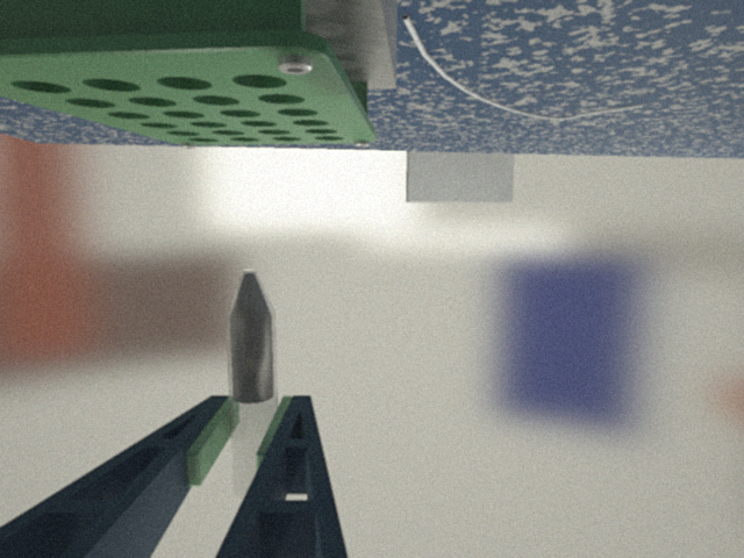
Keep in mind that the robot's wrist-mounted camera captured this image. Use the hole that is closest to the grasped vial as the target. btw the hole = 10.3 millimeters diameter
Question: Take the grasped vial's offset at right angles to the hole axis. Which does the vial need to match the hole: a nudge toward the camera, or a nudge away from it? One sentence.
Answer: It needs a nudge away from the camera.
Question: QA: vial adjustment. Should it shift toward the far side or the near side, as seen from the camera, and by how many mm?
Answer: Far side, 2 mm
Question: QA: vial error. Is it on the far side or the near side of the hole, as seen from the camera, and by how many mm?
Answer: Near side, 2 mm
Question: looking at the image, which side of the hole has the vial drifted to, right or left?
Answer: left
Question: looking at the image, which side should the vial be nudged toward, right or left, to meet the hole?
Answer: right
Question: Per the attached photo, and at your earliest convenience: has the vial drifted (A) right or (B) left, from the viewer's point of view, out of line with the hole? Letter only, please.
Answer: B
